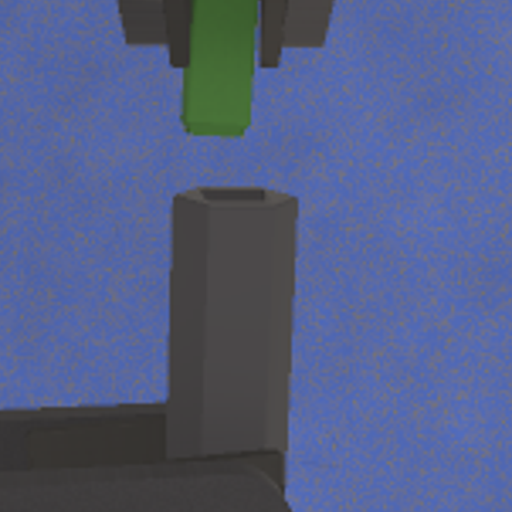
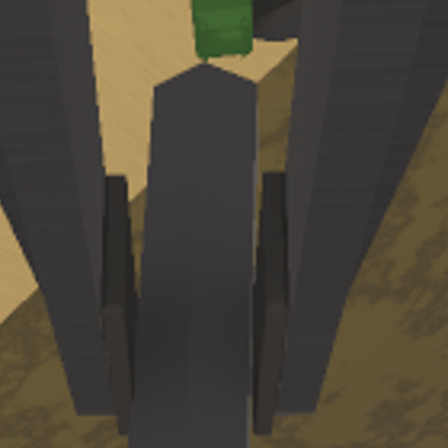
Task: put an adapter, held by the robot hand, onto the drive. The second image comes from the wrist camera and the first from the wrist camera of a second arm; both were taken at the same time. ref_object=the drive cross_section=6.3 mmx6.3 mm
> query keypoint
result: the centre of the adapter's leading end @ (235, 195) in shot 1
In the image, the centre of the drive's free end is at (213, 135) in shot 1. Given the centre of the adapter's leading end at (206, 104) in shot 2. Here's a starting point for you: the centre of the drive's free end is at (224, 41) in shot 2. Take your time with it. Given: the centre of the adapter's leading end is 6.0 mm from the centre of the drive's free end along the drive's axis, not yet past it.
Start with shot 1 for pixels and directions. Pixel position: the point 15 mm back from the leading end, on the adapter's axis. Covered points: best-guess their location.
(230, 336)

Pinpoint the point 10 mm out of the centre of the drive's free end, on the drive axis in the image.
(207, 235)

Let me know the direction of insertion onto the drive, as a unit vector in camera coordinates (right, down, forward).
[0.06, -1.00, -0.05]

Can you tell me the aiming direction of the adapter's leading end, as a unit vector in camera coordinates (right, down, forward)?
[0.03, -0.98, -0.17]

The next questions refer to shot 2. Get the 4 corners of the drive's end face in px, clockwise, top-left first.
(200, 24), (248, 19), (248, 57), (202, 63)

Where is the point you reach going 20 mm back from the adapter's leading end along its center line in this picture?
(199, 252)

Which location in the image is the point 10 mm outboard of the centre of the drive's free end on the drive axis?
(233, 107)

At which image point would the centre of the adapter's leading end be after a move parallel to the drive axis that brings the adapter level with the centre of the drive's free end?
(202, 65)

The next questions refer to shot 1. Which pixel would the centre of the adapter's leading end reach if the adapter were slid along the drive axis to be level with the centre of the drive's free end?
(239, 137)

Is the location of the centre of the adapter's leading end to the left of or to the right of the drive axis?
right

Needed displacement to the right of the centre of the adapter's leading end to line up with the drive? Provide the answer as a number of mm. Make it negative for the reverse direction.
-2.6

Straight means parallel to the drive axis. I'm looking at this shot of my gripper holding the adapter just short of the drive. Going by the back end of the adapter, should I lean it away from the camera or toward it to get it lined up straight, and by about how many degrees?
Toward the camera, 7°

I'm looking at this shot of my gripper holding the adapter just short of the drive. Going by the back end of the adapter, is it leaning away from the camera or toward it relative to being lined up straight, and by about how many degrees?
Away from the camera, 7°

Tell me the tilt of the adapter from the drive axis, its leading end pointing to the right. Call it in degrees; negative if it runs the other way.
-2

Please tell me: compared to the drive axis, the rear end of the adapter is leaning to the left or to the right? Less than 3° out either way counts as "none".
none

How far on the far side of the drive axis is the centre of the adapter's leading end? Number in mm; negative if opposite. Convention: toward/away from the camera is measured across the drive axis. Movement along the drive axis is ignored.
3.0

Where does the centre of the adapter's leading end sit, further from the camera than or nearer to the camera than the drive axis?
further

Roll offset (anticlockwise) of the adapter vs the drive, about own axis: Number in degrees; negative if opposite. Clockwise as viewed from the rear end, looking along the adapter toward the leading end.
1

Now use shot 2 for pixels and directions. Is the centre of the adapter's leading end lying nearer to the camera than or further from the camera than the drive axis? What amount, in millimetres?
2.8 mm further

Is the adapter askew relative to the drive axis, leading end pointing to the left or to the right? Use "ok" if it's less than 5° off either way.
right
